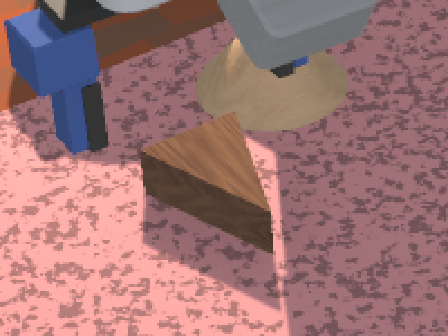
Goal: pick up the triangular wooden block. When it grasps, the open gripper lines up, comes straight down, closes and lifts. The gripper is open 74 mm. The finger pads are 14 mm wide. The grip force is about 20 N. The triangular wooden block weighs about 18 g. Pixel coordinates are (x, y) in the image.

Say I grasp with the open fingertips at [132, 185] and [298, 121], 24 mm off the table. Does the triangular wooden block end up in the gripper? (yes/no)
no
